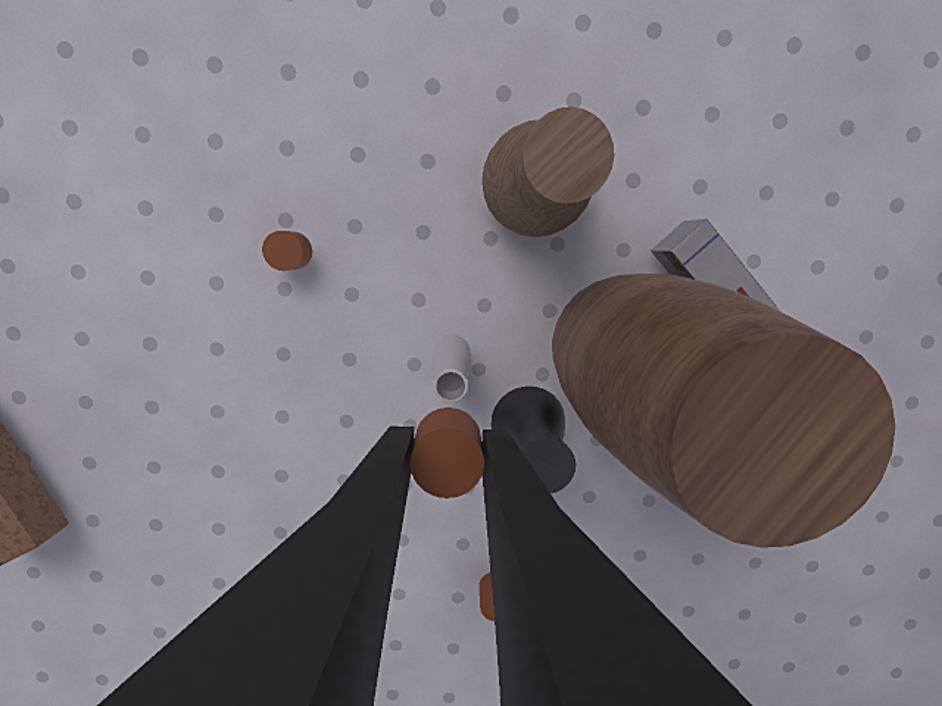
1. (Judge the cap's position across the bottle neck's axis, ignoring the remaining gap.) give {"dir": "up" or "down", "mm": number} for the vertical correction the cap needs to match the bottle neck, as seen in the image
{"dir": "down", "mm": 1.4}
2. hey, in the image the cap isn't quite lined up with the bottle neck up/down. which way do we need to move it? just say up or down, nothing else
down
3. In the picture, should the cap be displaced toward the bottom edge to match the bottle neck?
Yes
